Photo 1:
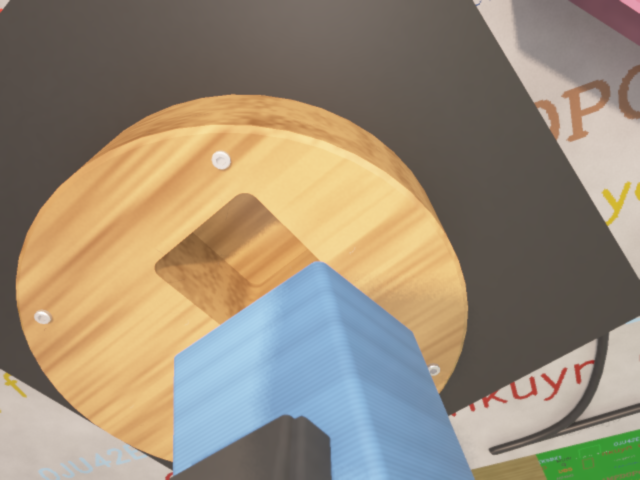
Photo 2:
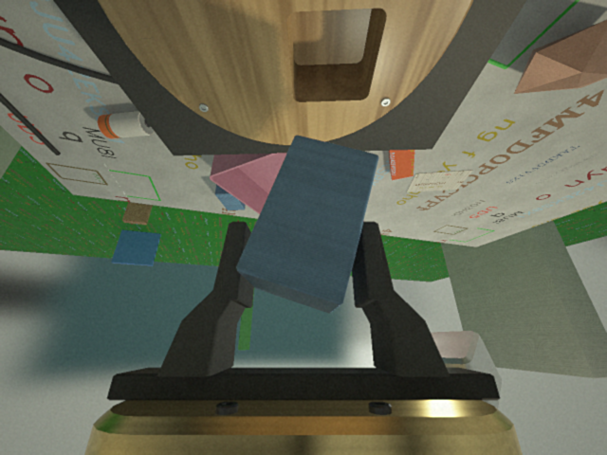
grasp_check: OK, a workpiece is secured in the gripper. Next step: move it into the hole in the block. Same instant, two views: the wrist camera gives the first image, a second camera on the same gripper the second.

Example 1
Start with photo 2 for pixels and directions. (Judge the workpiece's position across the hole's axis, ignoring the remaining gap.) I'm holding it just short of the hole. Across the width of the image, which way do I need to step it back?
To the right.

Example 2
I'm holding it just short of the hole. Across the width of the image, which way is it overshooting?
To the left.

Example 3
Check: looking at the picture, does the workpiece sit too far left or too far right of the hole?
Too far left

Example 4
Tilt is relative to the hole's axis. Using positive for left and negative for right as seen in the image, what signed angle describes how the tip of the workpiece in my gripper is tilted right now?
-18°

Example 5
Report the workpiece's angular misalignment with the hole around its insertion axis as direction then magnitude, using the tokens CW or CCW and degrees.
CW 2

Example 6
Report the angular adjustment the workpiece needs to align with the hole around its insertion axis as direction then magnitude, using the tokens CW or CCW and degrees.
CCW 2

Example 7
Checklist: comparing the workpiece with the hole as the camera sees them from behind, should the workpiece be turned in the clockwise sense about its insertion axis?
No

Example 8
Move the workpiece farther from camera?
No
